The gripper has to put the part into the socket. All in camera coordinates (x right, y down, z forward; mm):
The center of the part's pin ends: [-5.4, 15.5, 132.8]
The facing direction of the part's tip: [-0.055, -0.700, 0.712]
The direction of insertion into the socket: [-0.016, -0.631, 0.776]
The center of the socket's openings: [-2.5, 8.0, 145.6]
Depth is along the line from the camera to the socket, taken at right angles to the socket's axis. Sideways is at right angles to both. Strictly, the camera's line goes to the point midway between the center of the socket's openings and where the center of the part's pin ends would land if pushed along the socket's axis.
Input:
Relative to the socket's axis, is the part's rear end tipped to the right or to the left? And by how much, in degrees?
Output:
Right, 2 degrees
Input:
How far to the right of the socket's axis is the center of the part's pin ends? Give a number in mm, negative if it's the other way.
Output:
-3.2
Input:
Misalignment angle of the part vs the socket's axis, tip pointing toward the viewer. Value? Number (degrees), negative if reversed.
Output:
5
